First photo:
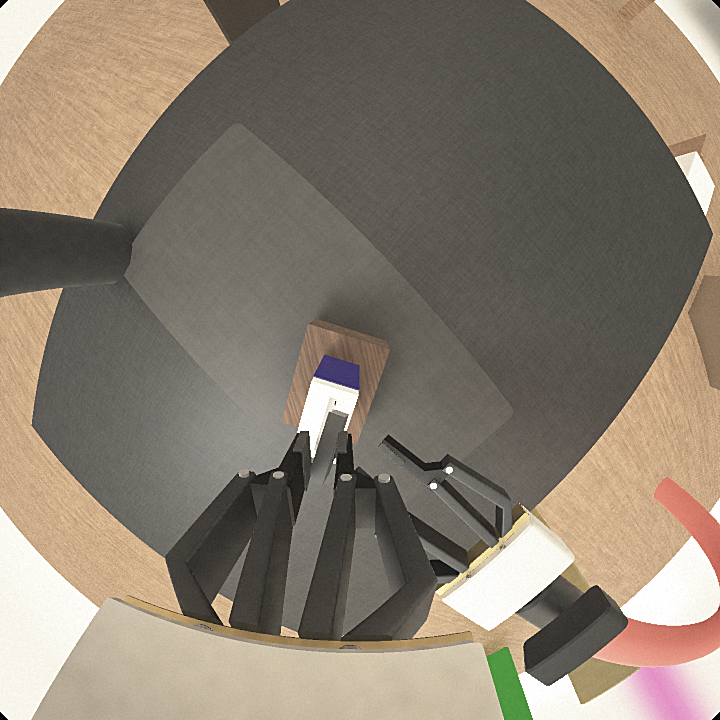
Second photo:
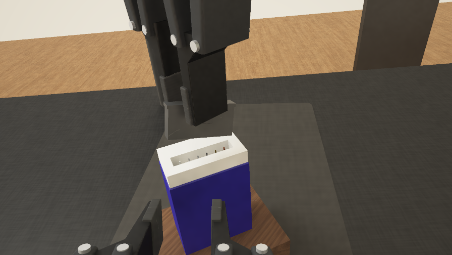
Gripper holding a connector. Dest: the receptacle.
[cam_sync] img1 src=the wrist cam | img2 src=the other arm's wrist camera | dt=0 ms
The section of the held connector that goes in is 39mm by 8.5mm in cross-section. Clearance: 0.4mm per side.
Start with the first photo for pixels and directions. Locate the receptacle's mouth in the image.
(328, 426)

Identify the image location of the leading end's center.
(332, 442)

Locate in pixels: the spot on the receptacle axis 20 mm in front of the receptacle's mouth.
(325, 441)

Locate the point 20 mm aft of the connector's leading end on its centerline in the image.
(325, 449)

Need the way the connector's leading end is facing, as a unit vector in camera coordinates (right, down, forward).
[0.10, 0.06, 0.99]

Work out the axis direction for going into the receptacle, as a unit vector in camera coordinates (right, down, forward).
[0.00, -0.23, 0.97]

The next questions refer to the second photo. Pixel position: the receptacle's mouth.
(202, 152)

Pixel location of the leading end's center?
(199, 135)

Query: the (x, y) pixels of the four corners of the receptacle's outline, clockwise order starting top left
(169, 157), (227, 139), (233, 147), (173, 166)

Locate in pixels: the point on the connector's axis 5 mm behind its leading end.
(199, 127)

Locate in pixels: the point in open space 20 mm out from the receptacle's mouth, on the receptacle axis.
(197, 126)

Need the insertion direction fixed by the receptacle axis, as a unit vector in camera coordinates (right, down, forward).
[0.09, 0.83, 0.55]

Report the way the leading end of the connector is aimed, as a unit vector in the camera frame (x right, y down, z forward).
[-0.07, 0.95, 0.31]

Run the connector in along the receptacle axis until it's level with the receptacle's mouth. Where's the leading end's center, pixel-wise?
(202, 157)

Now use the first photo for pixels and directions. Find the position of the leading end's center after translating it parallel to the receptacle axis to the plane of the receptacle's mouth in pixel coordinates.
(334, 430)

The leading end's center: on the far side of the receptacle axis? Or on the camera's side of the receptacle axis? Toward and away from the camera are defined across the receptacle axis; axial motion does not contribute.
Far side

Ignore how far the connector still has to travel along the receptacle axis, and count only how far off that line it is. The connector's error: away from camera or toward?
Away from the camera.

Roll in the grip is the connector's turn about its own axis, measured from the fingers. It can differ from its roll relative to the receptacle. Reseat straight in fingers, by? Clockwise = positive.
-18°

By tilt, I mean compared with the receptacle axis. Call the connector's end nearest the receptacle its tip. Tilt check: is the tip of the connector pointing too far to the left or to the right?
right

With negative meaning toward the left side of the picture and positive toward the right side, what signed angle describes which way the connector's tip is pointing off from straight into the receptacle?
+9°

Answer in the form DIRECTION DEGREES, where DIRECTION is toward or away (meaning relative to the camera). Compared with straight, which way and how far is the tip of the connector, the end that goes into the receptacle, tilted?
away 15

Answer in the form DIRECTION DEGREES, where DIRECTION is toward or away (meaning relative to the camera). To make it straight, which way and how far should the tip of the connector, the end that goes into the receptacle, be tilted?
toward 15

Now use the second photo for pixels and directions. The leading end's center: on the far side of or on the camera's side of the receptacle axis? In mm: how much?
Camera's side, 4.7 mm

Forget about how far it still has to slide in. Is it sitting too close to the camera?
Yes
